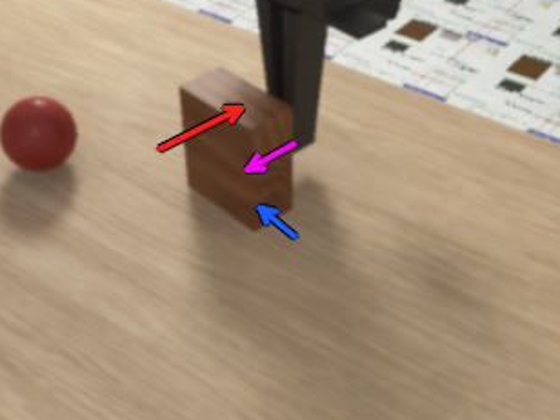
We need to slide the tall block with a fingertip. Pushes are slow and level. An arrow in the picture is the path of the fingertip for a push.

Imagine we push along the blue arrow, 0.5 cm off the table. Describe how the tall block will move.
It slides along with almost no turn.
